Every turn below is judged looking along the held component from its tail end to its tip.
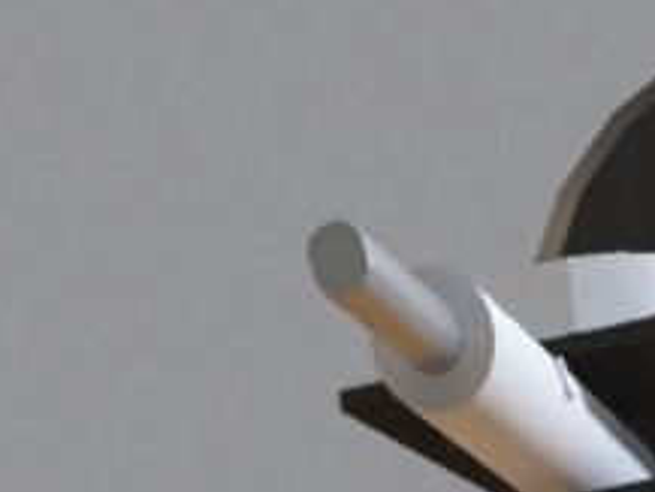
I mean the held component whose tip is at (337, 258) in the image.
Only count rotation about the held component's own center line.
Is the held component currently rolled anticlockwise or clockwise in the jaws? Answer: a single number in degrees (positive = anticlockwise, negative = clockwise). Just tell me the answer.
-13

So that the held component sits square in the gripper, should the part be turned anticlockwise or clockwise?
anticlockwise
